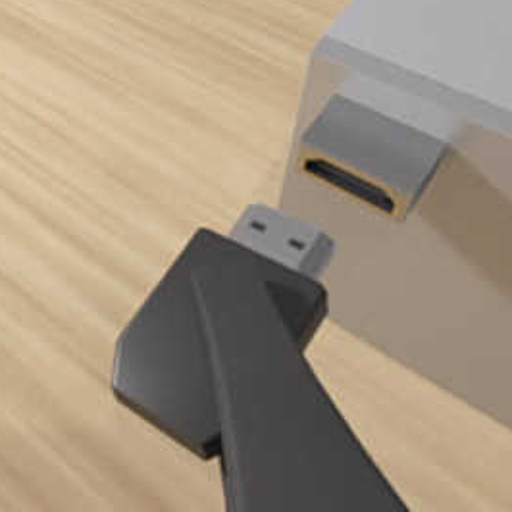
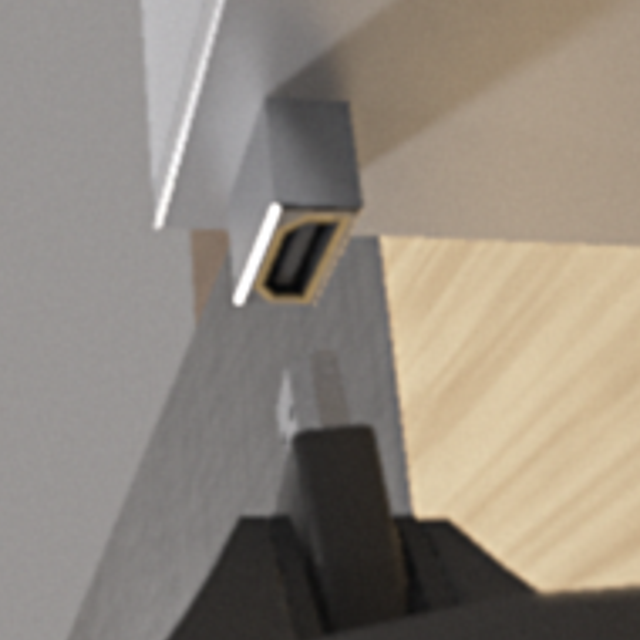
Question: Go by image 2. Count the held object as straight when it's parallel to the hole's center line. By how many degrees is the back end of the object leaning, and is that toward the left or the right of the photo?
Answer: 4°, toward the right.
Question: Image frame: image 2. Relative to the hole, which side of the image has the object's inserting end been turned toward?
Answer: Left
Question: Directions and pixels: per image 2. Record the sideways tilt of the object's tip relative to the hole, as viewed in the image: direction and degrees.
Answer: Left, 4°
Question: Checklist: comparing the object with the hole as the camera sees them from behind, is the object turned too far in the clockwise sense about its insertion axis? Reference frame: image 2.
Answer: No
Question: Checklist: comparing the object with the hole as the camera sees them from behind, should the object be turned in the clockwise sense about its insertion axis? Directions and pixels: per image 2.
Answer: Yes
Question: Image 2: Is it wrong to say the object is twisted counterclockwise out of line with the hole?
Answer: No
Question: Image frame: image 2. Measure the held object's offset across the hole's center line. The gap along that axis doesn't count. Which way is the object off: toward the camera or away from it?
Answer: Away from the camera, 3 mm.
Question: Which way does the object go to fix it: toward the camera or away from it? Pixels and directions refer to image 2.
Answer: Toward the camera, 3 mm.
